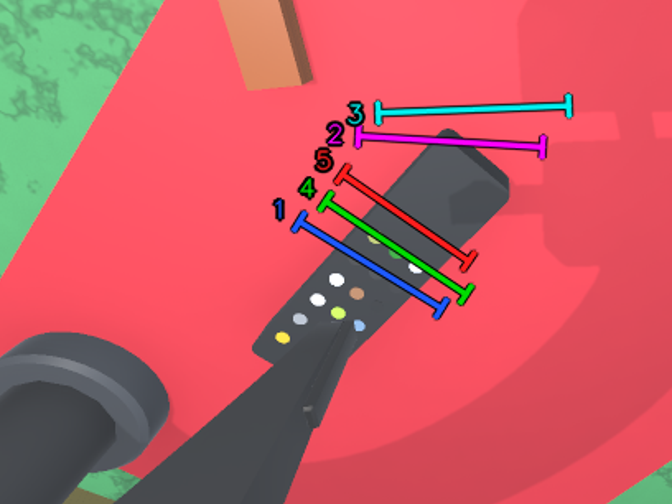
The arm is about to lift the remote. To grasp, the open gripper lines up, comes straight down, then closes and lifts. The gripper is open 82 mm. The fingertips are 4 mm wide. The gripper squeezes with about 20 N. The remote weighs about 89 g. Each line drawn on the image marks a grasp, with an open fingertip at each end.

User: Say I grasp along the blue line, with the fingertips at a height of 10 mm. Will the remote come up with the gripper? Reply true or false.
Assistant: true
